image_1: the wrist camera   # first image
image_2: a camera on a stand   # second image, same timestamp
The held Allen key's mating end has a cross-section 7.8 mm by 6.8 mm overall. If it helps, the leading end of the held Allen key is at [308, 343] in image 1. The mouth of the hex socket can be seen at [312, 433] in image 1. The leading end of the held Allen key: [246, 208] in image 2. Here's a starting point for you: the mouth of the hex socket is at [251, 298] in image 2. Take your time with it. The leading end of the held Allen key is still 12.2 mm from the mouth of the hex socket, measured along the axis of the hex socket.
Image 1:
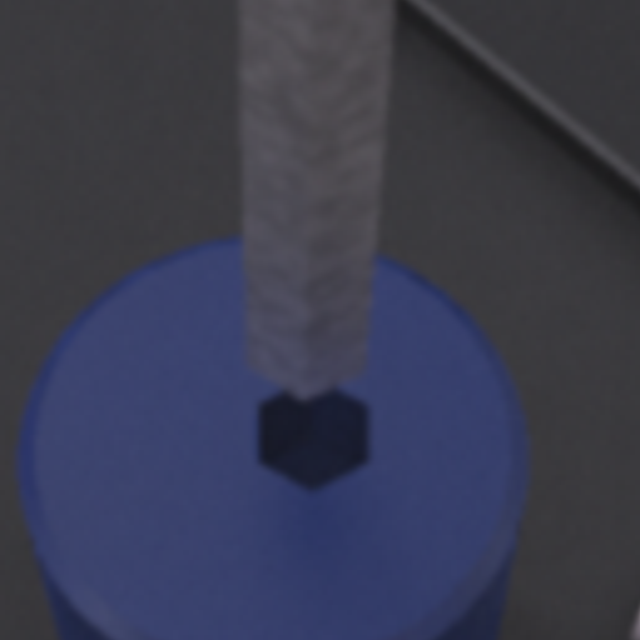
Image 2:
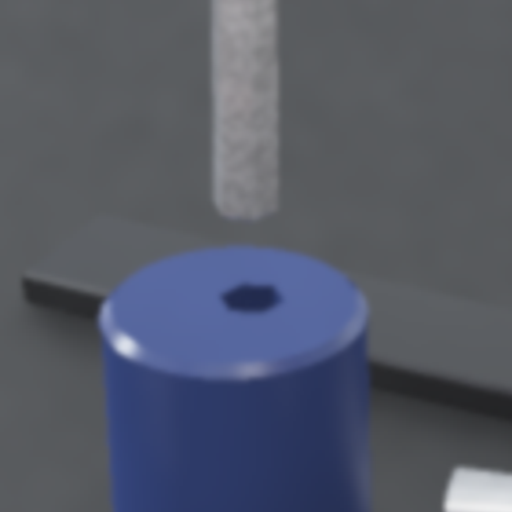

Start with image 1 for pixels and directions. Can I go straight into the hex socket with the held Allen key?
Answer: No. Twist the held Allen key 4° counterclockwise, as seen from its tail end. Then guide it straight in.
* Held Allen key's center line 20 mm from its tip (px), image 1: [313, 166]
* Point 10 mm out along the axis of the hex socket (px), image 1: [312, 360]
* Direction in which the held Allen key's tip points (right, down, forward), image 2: [-0.03, 0.83, 0.55]
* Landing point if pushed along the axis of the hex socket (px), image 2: [250, 299]
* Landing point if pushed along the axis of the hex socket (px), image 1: [308, 434]

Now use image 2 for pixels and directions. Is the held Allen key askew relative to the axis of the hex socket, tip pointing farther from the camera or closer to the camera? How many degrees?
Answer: 1° farther
